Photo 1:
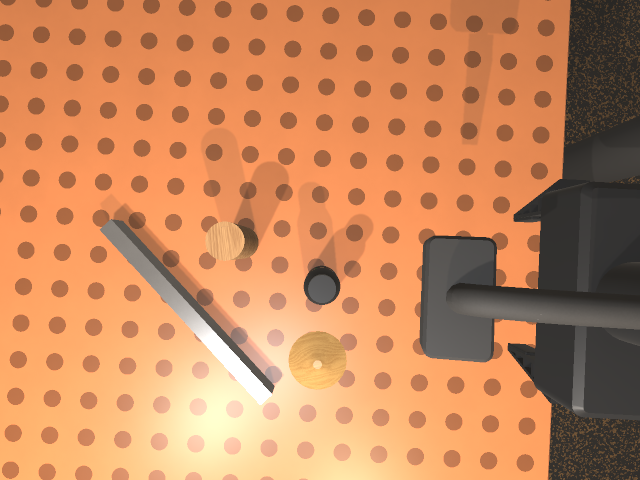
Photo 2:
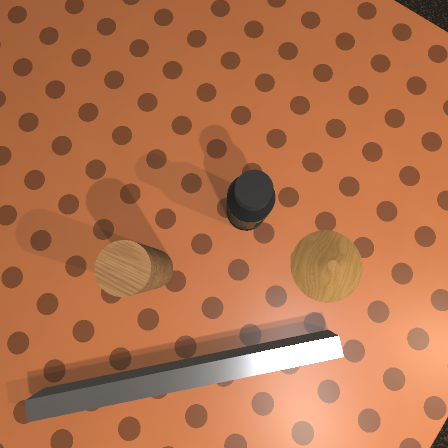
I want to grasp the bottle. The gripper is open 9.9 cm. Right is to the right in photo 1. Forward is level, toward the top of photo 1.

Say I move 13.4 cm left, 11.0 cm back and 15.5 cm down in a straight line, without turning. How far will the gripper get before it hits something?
All the way
